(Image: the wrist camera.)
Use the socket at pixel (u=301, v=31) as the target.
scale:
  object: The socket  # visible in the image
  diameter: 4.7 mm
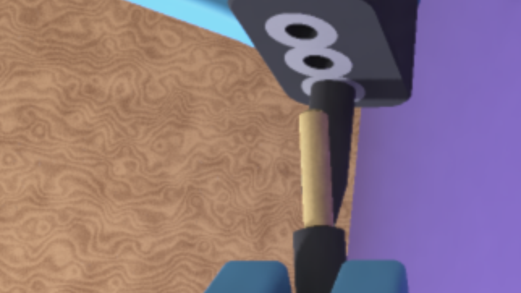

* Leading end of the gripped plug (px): (313, 112)
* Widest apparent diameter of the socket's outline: 34 px
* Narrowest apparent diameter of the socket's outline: 16 px
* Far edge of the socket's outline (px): (300, 39)
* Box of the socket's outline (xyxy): [284, 23, 318, 39]
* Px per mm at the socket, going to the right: 7.3
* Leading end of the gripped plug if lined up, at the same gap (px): (293, 100)
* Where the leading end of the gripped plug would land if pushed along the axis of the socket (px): (320, 44)

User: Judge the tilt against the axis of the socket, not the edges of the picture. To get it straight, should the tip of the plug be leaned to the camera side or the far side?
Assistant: Lean it 3° to the far side.

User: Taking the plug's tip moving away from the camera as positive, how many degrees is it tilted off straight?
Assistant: -3°

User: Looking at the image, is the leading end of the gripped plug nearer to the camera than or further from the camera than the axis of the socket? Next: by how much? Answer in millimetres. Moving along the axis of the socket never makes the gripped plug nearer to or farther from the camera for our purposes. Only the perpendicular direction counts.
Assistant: 3.0 mm further

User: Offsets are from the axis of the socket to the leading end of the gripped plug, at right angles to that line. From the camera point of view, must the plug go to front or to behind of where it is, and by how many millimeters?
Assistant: To front, 3.0 mm

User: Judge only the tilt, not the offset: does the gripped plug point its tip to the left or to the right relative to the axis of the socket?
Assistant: Left

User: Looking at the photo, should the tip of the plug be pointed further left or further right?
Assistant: It should be pointed further right.
